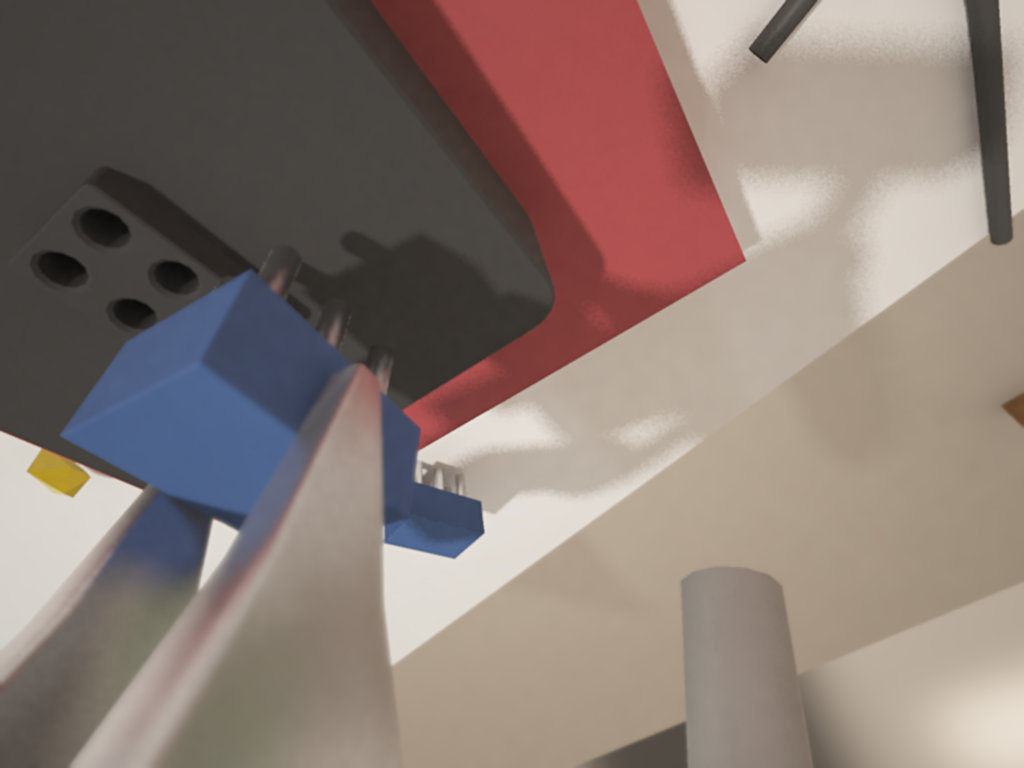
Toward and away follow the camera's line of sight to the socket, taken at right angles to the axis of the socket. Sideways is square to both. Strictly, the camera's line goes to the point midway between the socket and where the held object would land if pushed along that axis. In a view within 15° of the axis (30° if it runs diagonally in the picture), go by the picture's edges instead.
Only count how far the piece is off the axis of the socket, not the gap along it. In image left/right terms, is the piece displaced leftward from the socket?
No
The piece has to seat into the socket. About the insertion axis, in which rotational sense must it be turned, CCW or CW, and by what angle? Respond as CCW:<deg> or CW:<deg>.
CCW:5
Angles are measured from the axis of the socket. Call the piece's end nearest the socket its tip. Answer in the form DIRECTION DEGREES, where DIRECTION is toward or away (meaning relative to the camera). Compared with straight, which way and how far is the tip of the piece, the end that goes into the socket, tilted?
toward 5
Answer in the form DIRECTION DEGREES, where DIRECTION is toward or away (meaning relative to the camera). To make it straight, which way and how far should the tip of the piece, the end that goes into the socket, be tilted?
away 5
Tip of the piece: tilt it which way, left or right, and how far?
5° to the left
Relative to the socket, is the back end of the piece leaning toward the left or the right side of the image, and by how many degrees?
Toward the left side, 5 degrees
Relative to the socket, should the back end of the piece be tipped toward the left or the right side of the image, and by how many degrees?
Toward the right side, 5 degrees
